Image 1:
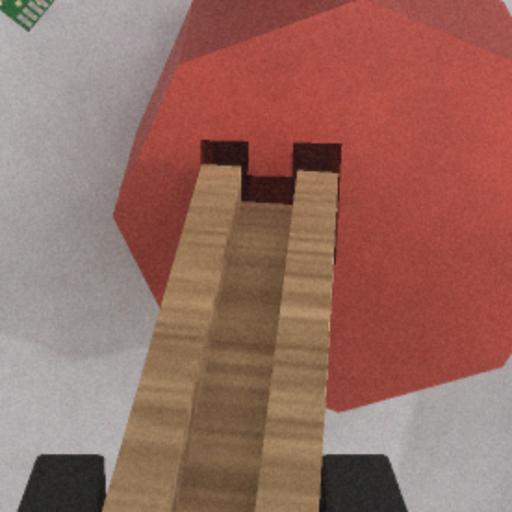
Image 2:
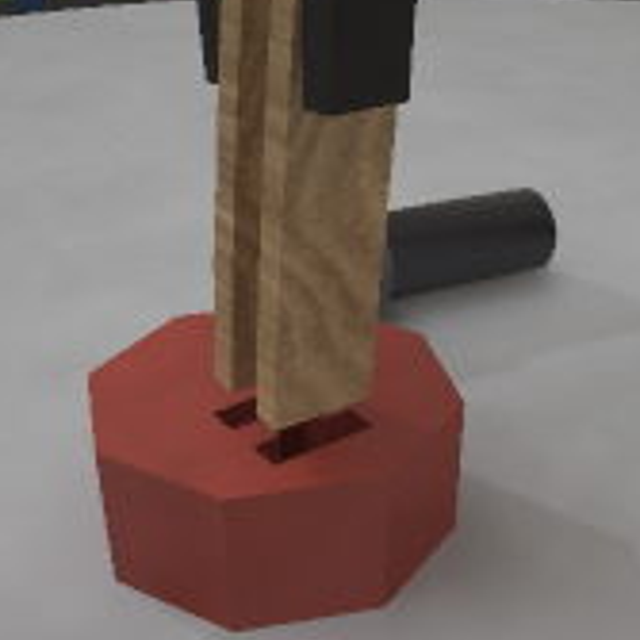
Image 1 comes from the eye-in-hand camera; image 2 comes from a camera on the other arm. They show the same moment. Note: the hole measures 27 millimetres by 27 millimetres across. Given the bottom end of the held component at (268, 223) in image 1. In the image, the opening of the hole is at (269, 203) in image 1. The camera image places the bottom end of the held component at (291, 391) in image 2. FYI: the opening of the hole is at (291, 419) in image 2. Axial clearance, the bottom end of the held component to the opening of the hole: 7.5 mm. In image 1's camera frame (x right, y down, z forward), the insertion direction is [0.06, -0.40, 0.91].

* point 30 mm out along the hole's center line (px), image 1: (266, 293)
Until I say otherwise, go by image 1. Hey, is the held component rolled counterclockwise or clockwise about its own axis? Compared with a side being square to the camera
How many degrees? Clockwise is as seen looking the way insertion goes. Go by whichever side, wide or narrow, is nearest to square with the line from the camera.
7° counterclockwise
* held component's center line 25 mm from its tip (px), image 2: (295, 293)
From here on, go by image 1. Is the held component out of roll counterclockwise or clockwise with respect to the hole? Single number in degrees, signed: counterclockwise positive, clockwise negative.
0
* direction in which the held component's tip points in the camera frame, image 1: [0.13, -0.42, 0.90]
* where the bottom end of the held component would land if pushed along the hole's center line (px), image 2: (291, 419)
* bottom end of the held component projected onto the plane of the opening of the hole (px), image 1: (269, 203)
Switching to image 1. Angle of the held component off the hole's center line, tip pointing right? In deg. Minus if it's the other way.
4
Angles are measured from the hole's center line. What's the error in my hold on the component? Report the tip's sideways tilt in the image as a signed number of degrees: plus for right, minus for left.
4°
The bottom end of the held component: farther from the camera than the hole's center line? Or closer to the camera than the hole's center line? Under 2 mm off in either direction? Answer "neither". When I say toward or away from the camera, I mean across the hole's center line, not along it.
neither
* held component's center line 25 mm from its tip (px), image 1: (255, 303)
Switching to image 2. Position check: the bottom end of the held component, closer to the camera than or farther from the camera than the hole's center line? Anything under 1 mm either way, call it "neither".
neither
